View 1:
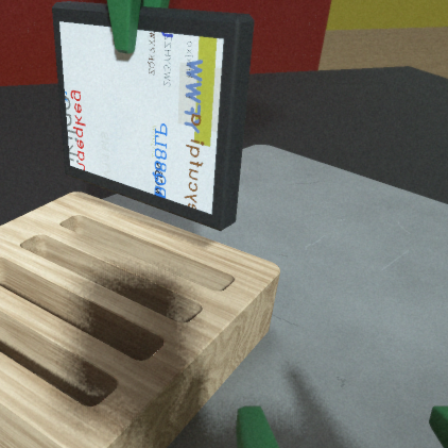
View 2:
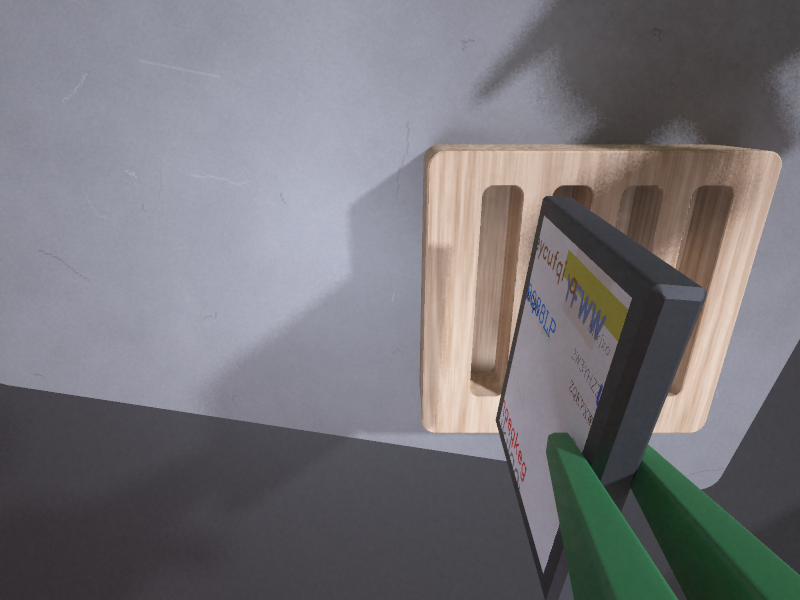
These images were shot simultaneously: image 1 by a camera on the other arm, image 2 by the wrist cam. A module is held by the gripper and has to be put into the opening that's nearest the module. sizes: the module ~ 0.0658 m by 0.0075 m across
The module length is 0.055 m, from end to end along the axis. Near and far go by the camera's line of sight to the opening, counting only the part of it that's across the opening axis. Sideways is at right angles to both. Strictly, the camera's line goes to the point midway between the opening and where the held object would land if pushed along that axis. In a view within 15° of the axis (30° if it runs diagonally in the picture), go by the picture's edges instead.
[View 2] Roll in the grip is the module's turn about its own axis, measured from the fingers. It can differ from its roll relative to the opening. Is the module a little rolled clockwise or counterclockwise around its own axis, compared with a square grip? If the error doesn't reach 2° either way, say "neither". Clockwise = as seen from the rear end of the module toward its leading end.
Clockwise
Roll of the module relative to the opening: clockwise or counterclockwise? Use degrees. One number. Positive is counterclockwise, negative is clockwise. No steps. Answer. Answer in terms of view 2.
-5
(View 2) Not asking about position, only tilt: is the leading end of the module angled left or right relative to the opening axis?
Right
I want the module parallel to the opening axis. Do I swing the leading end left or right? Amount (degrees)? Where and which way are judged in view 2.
Left, 2°
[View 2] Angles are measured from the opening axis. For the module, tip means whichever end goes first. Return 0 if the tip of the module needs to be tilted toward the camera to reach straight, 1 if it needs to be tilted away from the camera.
1
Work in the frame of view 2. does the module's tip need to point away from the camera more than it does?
yes
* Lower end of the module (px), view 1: (141, 198)
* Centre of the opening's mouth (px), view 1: (140, 248)
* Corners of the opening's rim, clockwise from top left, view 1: (56, 223), (77, 212), (238, 276), (220, 293)
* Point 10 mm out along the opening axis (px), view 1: (141, 222)
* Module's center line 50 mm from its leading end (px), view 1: (140, 27)
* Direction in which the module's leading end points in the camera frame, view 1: [0.01, 0.87, 0.50]
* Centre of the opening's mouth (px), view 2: (494, 301)
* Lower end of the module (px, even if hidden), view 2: (529, 320)
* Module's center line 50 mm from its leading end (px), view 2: (603, 459)
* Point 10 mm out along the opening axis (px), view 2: (500, 314)
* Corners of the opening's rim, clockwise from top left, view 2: (483, 185), (524, 185), (503, 397), (469, 397)
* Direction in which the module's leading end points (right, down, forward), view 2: [0.00, -0.42, 0.91]
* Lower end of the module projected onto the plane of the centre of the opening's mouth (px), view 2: (511, 290)
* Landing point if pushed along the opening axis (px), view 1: (139, 257)
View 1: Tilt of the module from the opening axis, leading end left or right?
Right
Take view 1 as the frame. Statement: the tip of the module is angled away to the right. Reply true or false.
true
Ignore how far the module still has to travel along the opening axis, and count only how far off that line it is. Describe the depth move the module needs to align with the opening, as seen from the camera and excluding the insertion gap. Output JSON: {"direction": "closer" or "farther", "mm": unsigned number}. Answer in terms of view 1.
{"direction": "farther", "mm": 6.0}
